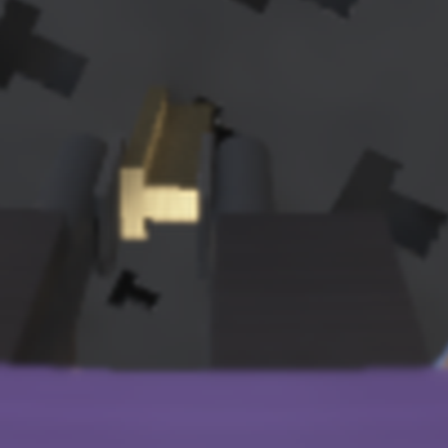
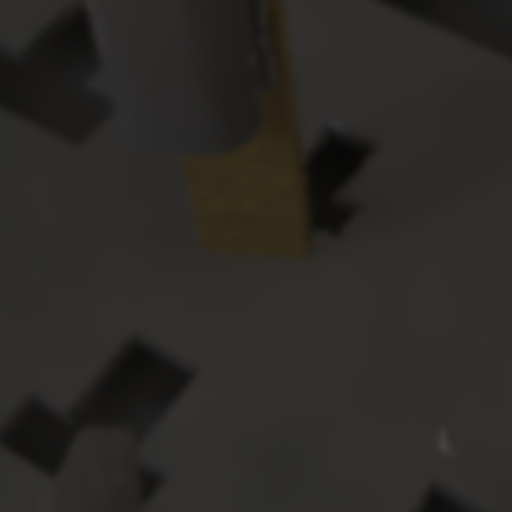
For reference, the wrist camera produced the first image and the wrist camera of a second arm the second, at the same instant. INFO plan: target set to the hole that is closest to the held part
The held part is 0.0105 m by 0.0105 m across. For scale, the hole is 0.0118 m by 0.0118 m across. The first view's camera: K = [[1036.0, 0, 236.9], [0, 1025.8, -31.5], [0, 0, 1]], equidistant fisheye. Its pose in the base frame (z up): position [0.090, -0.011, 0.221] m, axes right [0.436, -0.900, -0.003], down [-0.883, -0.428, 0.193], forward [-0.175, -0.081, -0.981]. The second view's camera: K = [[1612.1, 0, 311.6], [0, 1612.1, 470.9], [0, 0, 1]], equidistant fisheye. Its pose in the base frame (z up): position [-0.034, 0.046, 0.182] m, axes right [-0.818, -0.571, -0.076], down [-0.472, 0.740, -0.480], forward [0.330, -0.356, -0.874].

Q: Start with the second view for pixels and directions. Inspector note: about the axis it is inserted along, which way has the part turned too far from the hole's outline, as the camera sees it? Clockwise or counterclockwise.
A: counterclockwise
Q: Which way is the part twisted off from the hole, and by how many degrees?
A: Counterclockwise, 26°
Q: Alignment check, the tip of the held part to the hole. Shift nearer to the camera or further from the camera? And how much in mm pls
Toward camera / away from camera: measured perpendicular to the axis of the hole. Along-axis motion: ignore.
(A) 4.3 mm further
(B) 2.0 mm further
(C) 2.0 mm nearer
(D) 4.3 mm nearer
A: A
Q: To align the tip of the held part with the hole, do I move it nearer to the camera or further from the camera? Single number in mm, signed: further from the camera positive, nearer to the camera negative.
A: 4.3
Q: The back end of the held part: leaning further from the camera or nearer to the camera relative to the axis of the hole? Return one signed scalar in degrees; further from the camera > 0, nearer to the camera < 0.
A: -2
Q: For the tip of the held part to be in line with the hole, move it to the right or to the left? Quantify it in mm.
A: Right, 6.0 mm
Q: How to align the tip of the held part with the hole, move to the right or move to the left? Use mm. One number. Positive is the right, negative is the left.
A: 6.0
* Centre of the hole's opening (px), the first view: [215, 141]
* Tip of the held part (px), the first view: [181, 116]
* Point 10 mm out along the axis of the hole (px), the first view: [214, 163]
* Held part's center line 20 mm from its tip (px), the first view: [170, 161]
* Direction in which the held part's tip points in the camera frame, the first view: [0.03, -0.20, 0.98]
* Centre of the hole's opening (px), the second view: [319, 172]
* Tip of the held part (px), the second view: [264, 211]
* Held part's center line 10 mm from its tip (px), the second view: [253, 148]
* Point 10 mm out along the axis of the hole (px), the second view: [312, 106]
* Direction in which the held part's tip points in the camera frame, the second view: [0.07, 0.45, 0.89]
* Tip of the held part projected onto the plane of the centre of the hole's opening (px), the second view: [264, 213]
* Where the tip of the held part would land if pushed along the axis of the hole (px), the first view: [181, 116]
